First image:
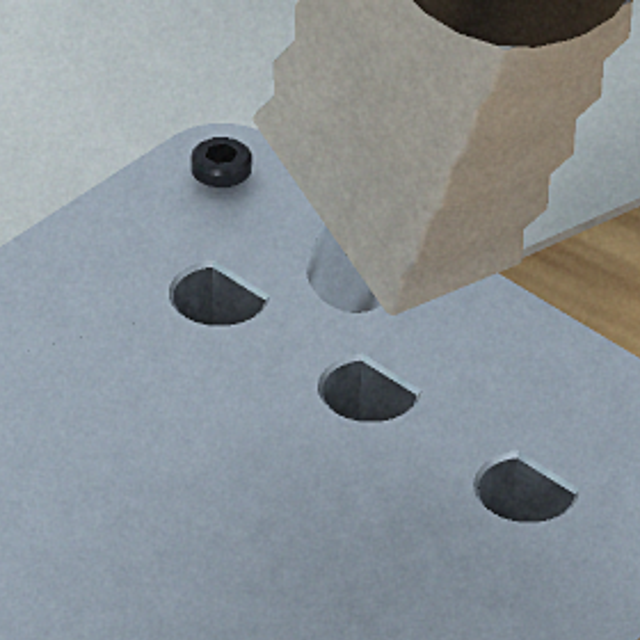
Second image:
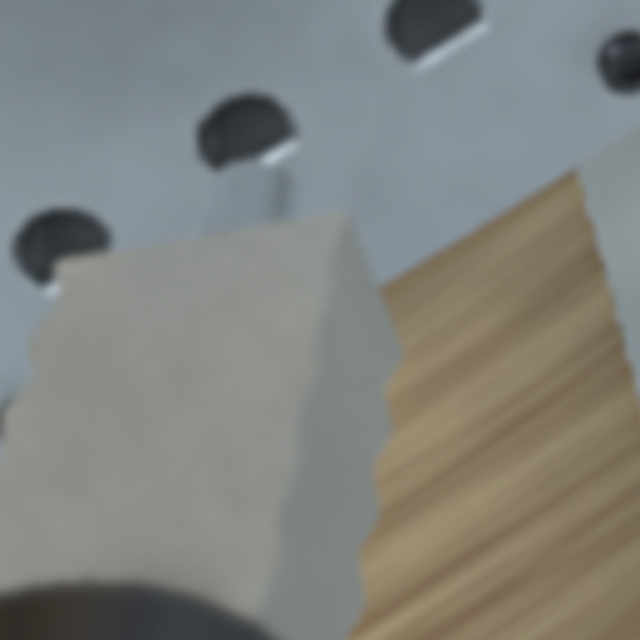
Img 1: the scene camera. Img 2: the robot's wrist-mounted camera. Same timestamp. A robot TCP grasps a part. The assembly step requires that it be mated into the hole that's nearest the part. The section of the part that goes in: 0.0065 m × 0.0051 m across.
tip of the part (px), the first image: (349, 276)
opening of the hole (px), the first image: (369, 387)
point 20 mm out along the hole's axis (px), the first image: (376, 173)
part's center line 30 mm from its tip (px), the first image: (460, 18)
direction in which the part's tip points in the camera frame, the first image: [-0.19, 0.47, 0.86]
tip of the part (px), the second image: (257, 199)
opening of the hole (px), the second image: (247, 140)
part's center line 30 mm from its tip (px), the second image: (166, 555)
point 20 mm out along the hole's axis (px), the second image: (294, 294)
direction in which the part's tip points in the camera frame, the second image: [0.26, -0.53, 0.81]
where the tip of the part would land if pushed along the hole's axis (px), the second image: (232, 115)
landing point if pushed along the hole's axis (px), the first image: (346, 401)

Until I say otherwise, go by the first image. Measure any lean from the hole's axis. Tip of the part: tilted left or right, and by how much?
Left by 13°

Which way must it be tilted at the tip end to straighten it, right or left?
right

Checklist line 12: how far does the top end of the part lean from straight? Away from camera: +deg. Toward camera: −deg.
-14°

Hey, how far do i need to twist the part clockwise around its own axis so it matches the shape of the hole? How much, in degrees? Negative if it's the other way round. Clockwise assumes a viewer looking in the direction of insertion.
-12

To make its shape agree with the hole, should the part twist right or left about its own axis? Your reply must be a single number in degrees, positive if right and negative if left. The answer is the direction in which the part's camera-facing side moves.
12

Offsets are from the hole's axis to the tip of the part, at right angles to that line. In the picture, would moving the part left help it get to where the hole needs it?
No

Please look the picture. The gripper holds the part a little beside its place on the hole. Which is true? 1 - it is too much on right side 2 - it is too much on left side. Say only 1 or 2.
2

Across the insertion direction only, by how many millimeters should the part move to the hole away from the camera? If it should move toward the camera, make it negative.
+1.6 mm

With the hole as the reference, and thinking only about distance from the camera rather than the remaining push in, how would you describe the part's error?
Closer to the camera than the target
